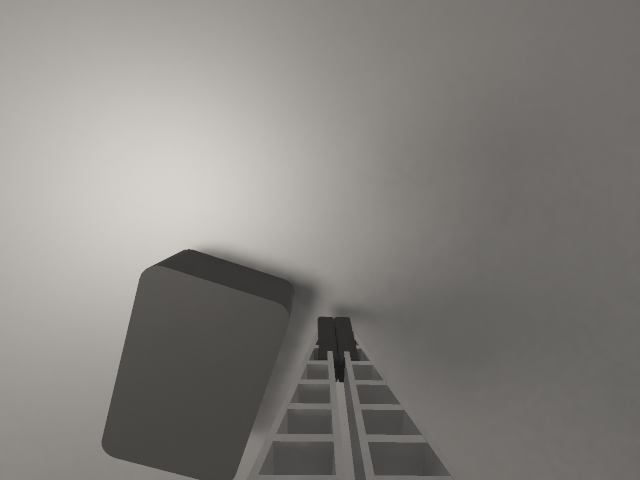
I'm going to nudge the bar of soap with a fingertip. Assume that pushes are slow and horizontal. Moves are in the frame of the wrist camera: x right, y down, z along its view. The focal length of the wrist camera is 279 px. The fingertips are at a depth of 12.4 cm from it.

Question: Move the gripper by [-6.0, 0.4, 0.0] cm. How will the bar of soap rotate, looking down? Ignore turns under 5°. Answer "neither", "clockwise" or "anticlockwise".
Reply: anticlockwise

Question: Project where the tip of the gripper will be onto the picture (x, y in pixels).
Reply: [198, 334]
